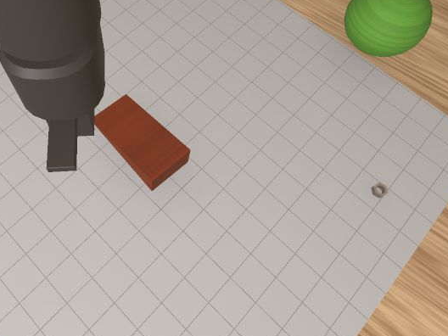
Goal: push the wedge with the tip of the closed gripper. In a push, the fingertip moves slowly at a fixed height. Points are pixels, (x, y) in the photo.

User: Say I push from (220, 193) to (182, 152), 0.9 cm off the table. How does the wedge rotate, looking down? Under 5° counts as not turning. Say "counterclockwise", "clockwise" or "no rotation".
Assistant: counterclockwise
